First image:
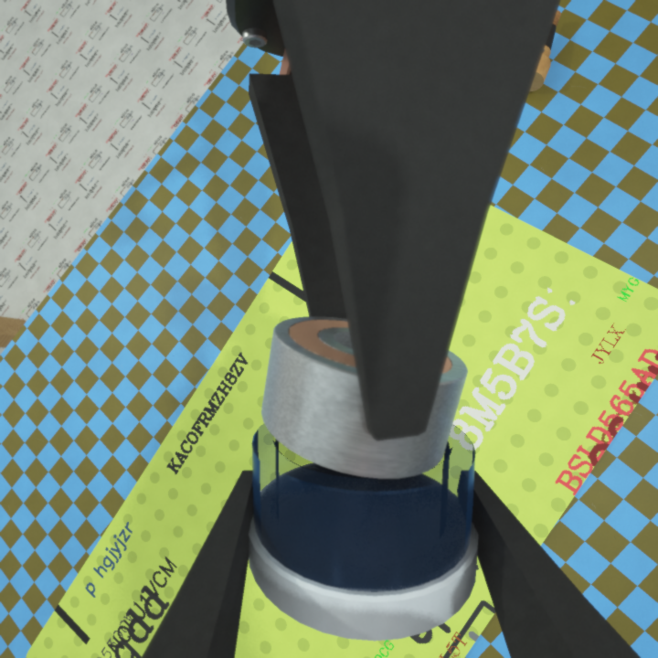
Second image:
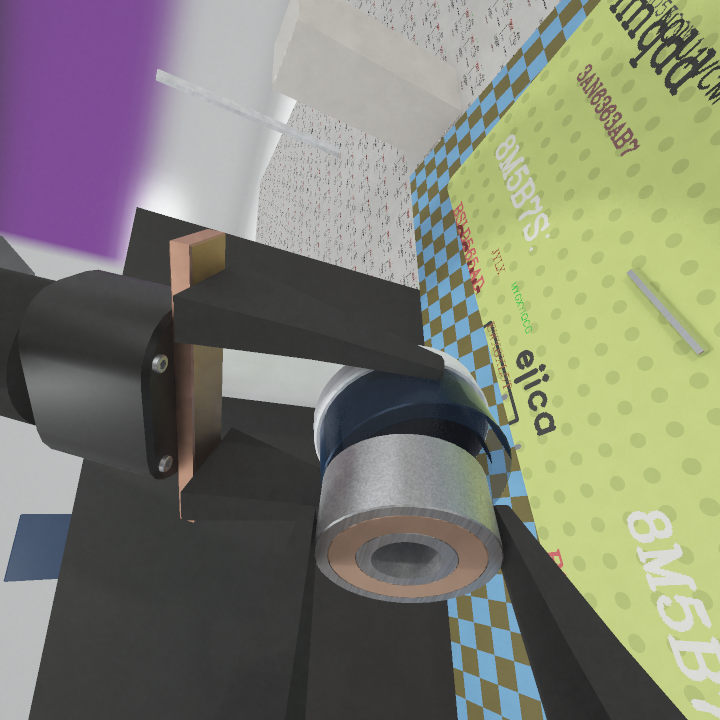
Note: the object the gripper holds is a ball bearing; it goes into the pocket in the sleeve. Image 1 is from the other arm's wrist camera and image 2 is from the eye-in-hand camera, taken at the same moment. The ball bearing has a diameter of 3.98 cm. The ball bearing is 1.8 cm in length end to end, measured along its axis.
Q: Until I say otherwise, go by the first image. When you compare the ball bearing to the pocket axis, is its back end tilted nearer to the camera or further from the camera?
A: nearer
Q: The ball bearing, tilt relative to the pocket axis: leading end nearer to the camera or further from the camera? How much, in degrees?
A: 6° further
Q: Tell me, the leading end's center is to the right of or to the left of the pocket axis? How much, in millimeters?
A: 1.9 mm left
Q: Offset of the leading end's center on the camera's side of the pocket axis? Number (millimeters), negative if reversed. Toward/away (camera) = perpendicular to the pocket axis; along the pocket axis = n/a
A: +6.0
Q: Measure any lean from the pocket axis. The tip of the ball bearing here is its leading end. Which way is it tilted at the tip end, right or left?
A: left
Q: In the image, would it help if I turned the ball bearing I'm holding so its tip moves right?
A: Yes
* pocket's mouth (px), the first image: [360, 434]
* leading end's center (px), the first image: [352, 419]
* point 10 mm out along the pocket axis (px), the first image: [361, 392]
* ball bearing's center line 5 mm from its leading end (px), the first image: [356, 399]
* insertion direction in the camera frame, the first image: [0.00, 0.99, 0.13]
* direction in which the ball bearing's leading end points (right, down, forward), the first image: [-0.17, 0.95, 0.26]
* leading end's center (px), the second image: [403, 489]
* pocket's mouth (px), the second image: [417, 481]
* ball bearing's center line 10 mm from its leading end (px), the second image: [404, 527]
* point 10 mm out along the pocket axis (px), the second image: [427, 512]
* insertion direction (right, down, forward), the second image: [-0.09, -0.48, 0.87]
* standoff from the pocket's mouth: 5.7 mm
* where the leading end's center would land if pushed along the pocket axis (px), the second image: [398, 473]
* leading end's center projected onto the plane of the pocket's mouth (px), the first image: [351, 444]
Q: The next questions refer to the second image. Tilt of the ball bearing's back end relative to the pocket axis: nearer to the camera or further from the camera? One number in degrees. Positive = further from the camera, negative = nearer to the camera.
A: +6
